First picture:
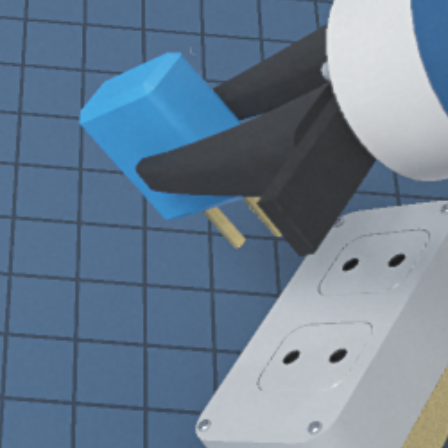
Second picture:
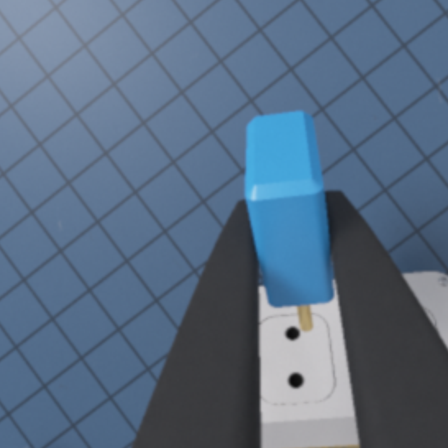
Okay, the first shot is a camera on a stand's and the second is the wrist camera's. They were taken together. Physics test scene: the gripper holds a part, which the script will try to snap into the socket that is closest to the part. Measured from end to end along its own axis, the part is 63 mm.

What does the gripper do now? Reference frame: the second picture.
Swing the part's rear end 7.5° towards the camera, pivoting on its leading end. Move the part 6.6 mm left and 4.4 mm away from the camera. Then guide it straight in.
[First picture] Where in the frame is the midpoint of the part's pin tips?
(260, 238)
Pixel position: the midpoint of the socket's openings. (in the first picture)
(314, 356)
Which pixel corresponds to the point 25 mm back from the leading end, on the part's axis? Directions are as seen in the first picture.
(207, 177)
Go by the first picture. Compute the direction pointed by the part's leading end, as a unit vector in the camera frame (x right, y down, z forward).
[0.66, 0.74, 0.17]
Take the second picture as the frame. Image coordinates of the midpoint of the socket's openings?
(294, 356)
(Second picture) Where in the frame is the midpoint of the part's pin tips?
(304, 303)
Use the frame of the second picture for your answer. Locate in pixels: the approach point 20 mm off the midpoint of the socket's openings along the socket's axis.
(289, 328)
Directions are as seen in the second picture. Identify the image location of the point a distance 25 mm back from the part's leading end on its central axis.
(296, 248)
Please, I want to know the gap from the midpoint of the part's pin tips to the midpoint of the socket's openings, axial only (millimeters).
41.4
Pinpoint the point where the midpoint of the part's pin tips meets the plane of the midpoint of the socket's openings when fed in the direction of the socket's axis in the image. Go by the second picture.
(312, 364)
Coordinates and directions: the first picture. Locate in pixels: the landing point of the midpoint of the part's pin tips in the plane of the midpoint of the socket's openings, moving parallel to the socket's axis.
(334, 339)
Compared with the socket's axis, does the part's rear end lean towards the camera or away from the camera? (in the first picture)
Away
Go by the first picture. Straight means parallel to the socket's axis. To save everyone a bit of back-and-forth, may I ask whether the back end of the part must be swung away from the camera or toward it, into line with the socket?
Toward
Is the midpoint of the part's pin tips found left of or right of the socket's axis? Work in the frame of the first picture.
Right
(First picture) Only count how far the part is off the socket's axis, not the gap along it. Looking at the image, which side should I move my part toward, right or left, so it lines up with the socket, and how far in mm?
Left, 7.8 mm
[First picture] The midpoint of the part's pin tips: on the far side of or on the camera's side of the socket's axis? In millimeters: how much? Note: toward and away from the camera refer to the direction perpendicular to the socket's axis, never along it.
1.2 mm to the far side
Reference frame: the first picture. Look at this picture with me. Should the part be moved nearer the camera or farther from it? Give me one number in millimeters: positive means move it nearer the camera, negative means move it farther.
+1.2 mm
